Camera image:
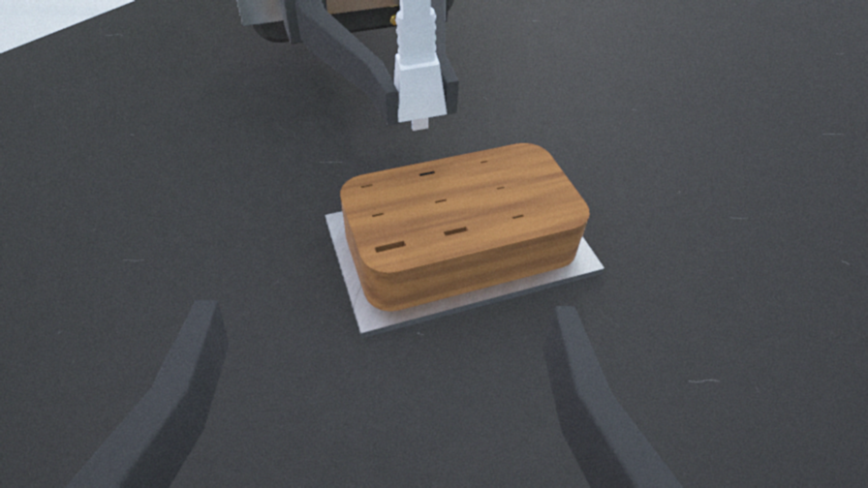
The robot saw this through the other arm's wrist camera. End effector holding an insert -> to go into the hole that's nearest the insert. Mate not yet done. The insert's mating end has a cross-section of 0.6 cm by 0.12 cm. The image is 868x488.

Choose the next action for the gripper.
Swing the insert's top 2 degrees right and 8 degrees to the far side, pivoting on its tip. Roll it 6 degrees counterclockwise, as seen from its top. Move the insert 3.0 mm right and 3.6 mm to the near side. Then guide it straight in.
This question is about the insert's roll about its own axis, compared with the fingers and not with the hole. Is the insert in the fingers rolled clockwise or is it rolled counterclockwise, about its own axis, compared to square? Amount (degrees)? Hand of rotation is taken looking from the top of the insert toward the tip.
Clockwise, 6 degrees
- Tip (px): [420, 128]
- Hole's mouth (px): [427, 173]
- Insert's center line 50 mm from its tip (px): [415, 9]
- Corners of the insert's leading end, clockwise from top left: [412, 128], [427, 125], [428, 128], [412, 130]
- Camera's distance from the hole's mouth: 23.1 cm
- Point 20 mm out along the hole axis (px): [428, 132]
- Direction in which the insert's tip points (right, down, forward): [0.02, 0.56, 0.83]
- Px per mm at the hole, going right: 2.5
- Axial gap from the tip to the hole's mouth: 19.2 mm
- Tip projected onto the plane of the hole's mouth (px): [419, 167]
